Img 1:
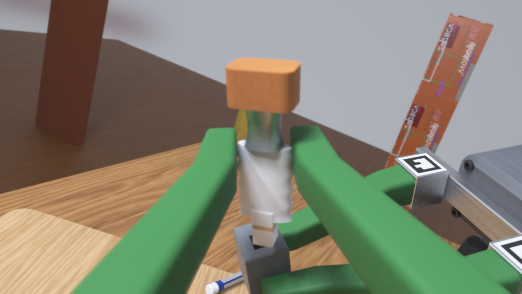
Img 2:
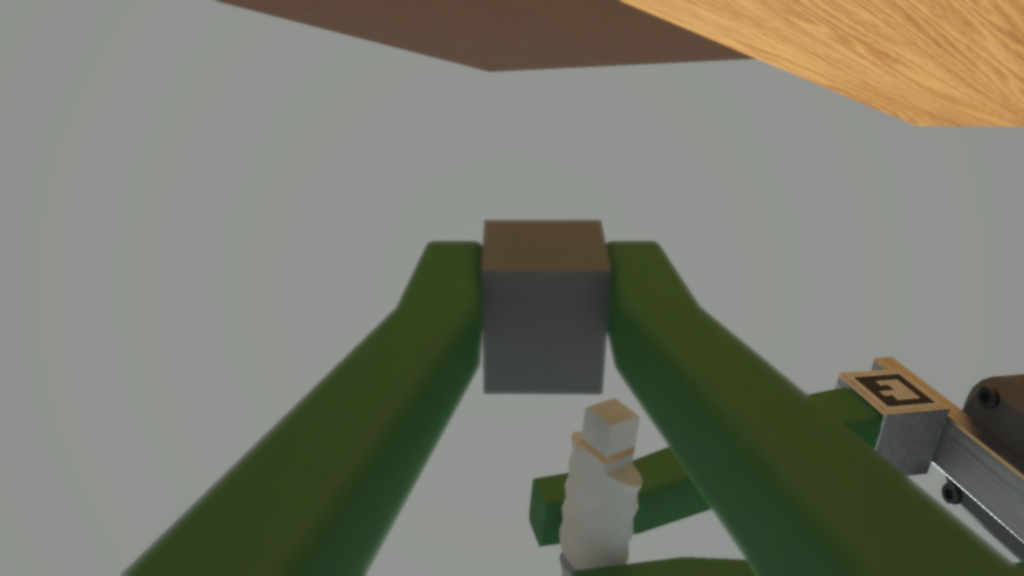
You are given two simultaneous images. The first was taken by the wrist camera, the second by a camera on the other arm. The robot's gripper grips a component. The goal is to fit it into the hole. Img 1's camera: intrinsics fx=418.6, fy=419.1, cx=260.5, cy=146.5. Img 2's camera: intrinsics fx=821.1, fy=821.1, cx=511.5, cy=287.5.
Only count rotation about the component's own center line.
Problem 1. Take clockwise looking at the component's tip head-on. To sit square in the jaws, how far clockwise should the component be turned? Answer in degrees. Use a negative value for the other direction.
20

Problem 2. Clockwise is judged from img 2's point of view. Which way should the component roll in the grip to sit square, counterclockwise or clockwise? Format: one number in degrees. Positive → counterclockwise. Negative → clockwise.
-20
